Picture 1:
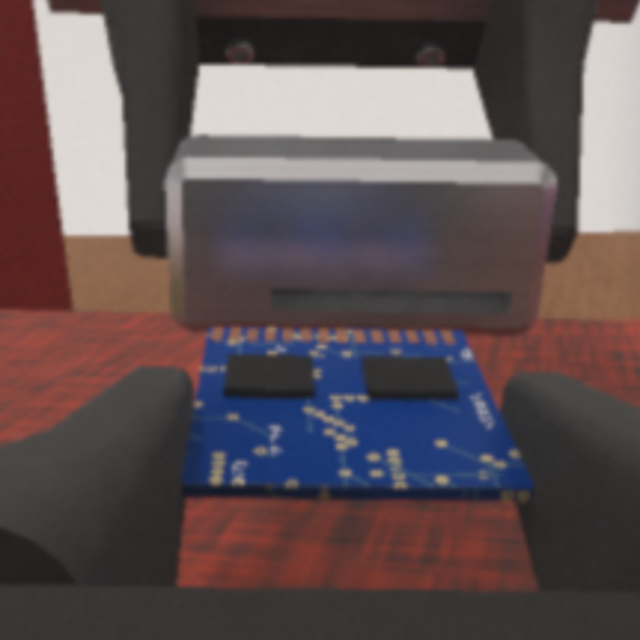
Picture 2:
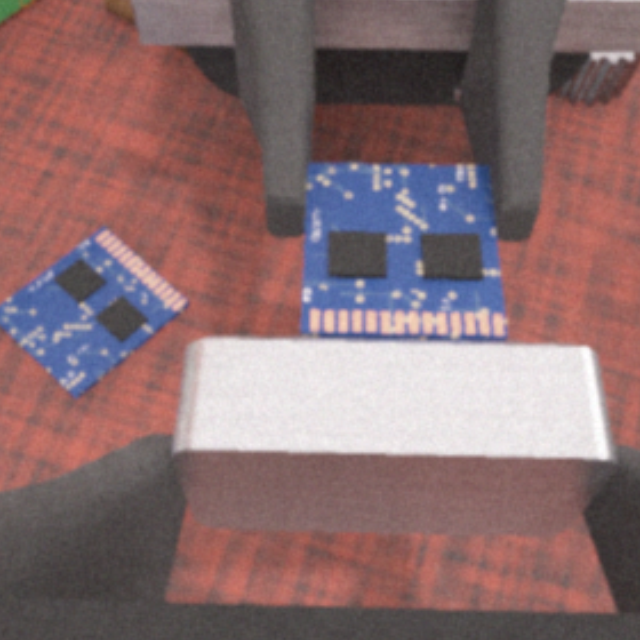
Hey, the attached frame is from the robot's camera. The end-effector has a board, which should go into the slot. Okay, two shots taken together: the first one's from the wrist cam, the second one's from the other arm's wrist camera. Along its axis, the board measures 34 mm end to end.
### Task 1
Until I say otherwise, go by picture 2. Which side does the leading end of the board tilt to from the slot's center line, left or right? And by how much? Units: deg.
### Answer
0 degrees
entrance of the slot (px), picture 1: [390, 301]
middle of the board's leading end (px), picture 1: [335, 334]
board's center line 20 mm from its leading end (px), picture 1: [346, 414]
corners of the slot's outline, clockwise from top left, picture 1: [270, 288], [512, 292], [509, 313], [270, 310]
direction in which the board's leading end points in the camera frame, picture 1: [0.00, -0.43, 0.90]
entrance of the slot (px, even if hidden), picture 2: [348, 406]
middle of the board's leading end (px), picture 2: [403, 338]
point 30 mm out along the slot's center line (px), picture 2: [349, 239]
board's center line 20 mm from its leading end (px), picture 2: [399, 232]
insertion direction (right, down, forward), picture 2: [-0.03, 0.89, -0.45]
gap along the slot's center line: 11.5 mm
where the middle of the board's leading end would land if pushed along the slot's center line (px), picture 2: [405, 407]
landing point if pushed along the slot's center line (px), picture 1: [330, 299]

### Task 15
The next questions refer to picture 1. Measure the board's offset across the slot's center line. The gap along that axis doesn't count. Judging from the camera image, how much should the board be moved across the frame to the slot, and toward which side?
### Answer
7.4 mm toward the right
